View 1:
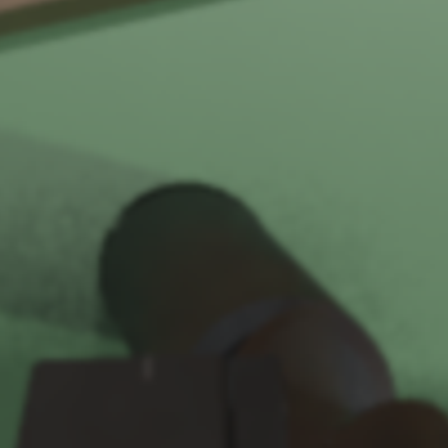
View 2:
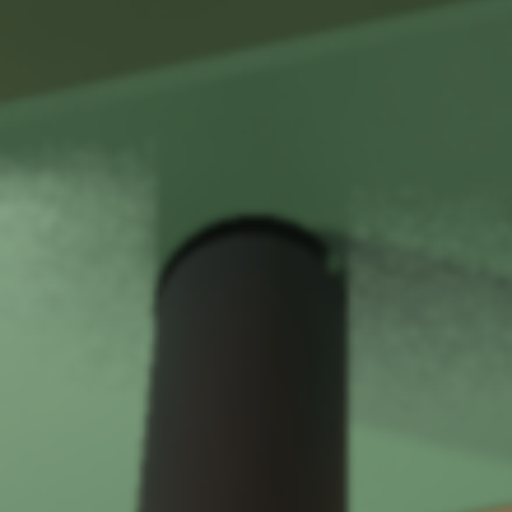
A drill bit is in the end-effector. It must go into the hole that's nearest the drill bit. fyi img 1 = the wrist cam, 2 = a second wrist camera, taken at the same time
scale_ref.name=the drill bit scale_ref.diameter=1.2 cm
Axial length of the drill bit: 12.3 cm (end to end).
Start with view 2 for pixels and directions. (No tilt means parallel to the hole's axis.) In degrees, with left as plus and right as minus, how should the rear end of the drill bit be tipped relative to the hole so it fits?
-6°
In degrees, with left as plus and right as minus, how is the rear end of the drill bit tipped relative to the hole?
+6°
